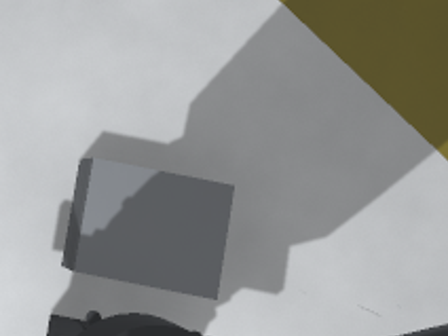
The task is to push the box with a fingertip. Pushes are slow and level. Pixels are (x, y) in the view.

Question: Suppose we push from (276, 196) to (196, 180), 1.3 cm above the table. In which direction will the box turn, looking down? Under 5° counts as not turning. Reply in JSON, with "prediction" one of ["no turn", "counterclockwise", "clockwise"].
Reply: {"prediction": "counterclockwise"}

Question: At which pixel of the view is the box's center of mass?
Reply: (145, 226)
